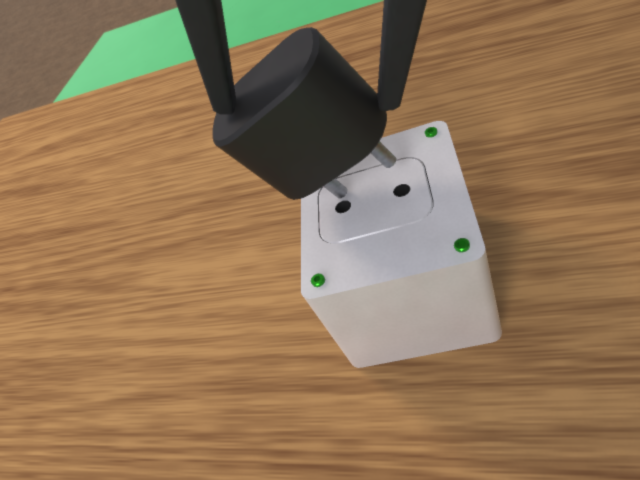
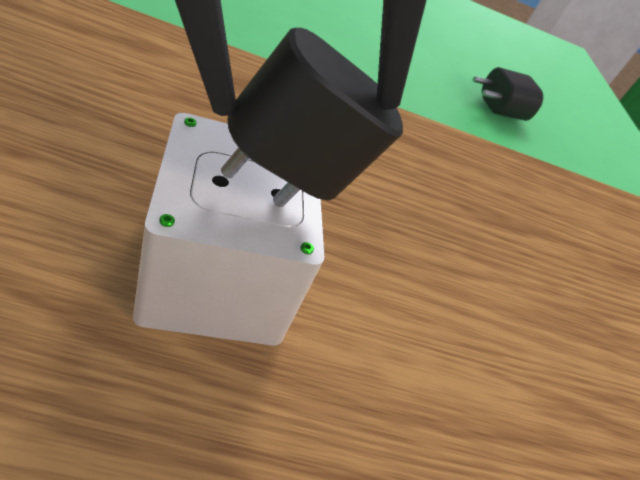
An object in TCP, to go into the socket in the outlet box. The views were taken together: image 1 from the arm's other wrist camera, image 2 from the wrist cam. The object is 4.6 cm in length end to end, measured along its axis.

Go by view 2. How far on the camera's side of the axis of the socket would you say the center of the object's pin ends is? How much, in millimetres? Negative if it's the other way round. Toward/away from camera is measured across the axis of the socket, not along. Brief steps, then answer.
View 2: leading end at (252, 188), socket at (250, 187)
View 1: leading end at (366, 178), socket at (371, 198)
Let g be the gap along the axis, d the offset away from view 2's camera, and s the offset to the right in view 2
s ≈ 0.8 mm
In view 2 it looks 0.0 mm out along the axis: 0.77 g + 0.64 d = 0.0
In view 1 it looks 6.4 mm out along the axis: 0.72 g - 0.65 d + 0.23 s = 6.4
Solving: g = 4.1 mm, d = -5.0 mm
Answer: 5.0

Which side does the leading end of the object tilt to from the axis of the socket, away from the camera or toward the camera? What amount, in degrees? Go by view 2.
5° toward

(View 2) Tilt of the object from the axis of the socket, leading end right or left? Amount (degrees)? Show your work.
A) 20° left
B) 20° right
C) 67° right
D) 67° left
Leading end at (252, 188)
30 mm back along its center line: (314, 121)
If it were straight, that would be at (278, 106)
The difference has a component of 38.7 px right
At about 3.7 px/mm, that's 38.7 / 3.7 = 10.5 mm
Its back end leans asin(10.5 / 30) = 20° that way, so its leading end points left
Answer: A
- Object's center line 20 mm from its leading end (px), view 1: (324, 141)
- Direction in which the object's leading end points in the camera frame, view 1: [0.66, 0.46, 0.59]
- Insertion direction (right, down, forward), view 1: [0.35, 0.61, 0.71]
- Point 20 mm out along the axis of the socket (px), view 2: (265, 137)
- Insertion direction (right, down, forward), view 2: [-0.32, 0.66, 0.67]
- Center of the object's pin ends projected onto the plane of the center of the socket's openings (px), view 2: (249, 198)
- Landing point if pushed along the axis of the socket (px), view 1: (370, 187)
